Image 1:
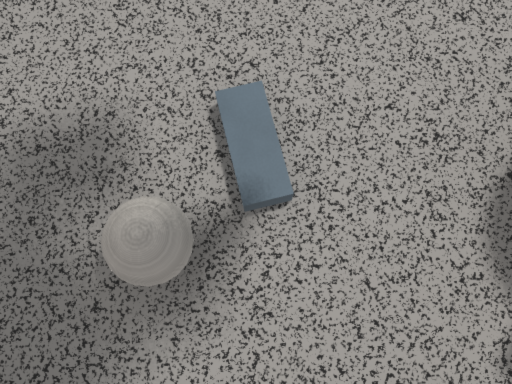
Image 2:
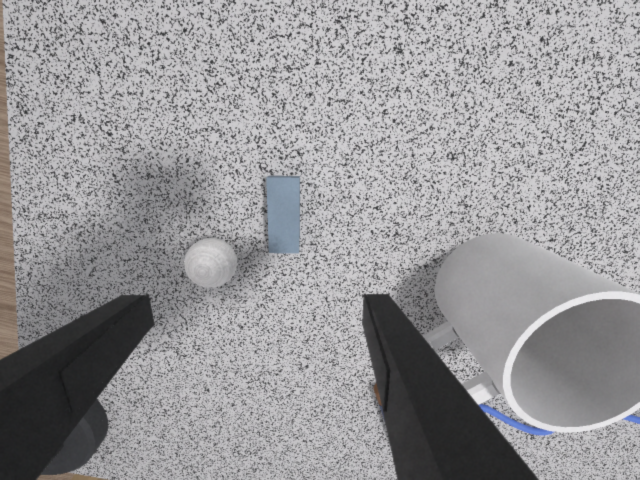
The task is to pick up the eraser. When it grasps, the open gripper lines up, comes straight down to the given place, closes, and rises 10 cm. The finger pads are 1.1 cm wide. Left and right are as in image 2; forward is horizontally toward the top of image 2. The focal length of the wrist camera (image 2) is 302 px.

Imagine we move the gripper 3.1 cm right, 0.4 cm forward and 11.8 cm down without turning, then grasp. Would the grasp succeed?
No

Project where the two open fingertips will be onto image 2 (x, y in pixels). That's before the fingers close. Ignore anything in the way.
(288, 213) and (384, 212)

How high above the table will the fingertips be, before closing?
0.4 cm

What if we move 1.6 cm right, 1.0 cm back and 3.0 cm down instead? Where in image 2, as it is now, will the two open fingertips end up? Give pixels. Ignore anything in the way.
(234, 292) and (391, 291)

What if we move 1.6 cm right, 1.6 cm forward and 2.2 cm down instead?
(219, 238) and (398, 238)

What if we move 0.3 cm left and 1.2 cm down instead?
(161, 291) and (349, 291)

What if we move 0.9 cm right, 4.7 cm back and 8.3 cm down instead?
(251, 306) and (356, 306)

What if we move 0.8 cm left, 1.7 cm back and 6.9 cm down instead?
(210, 271) and (329, 270)

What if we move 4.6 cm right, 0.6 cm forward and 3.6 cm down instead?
(305, 251) and (460, 251)

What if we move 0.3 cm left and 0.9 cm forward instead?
(138, 284) and (355, 283)

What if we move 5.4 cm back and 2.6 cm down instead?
(203, 386) and (349, 385)
